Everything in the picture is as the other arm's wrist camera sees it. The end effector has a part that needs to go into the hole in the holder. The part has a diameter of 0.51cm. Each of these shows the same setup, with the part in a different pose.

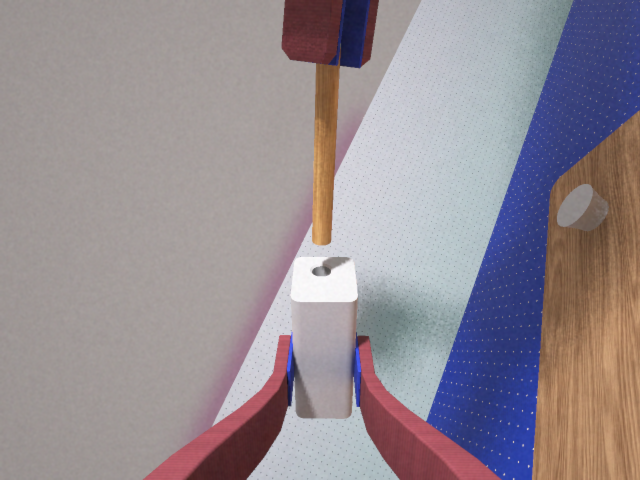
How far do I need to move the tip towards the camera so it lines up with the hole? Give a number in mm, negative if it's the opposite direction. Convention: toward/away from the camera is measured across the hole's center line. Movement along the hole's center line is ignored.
0.0

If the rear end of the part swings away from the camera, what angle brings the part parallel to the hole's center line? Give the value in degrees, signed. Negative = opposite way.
1.2

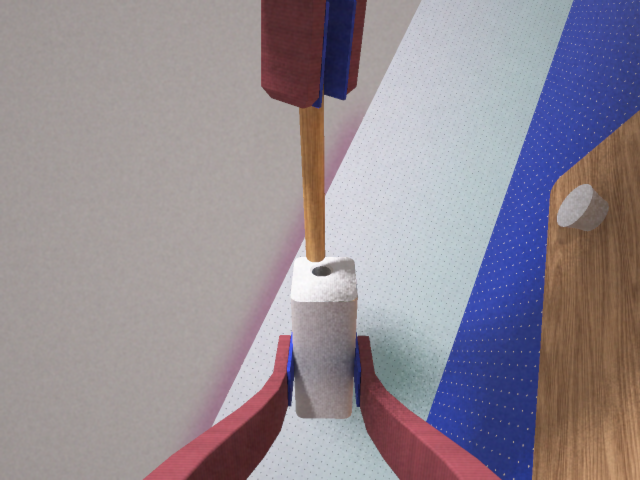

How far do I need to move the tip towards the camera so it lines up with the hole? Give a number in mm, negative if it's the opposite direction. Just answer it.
-1.9

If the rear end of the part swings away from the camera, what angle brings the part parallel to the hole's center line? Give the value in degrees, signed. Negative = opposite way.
10.6

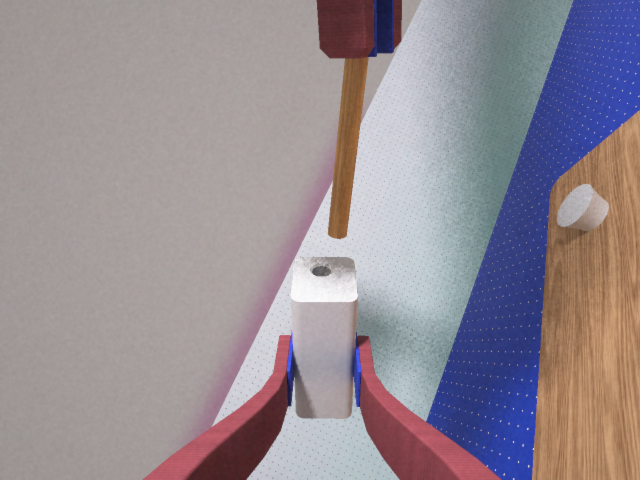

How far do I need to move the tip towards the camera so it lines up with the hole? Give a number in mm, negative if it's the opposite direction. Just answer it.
0.7

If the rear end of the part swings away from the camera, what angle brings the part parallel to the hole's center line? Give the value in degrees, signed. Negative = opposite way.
-1.4

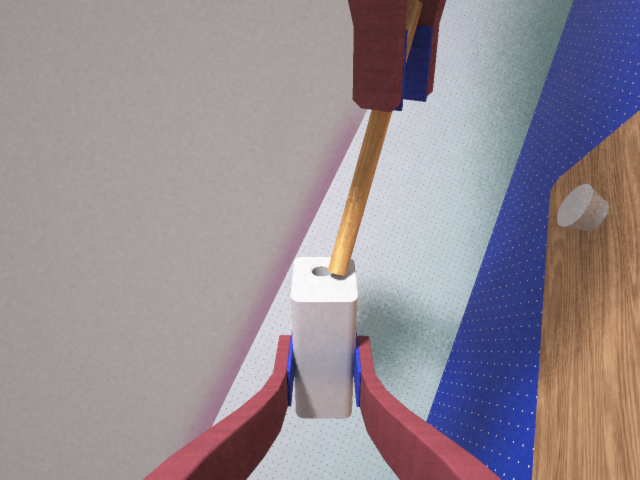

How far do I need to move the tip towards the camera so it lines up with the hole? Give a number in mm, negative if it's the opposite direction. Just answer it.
-3.1

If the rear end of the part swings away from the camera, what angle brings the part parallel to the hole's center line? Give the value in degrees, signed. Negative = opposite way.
-19.3

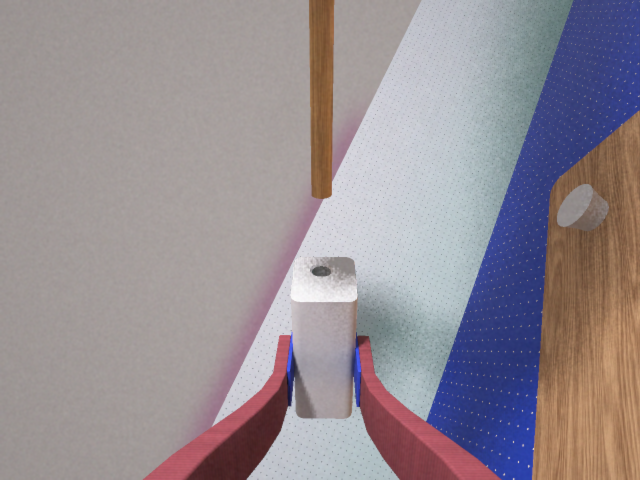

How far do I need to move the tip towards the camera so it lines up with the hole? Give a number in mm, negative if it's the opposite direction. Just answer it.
0.0

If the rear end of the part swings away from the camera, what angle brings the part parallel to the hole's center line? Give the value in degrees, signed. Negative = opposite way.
0.0

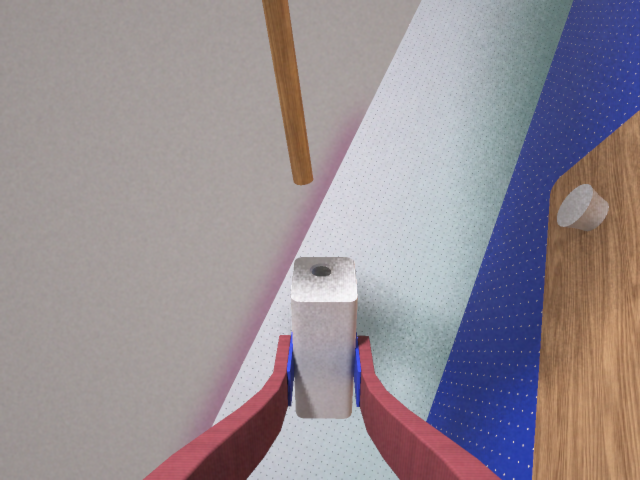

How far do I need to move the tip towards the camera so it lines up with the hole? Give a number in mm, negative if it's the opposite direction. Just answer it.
3.5

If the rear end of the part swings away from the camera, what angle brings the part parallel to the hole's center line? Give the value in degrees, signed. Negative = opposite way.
6.7
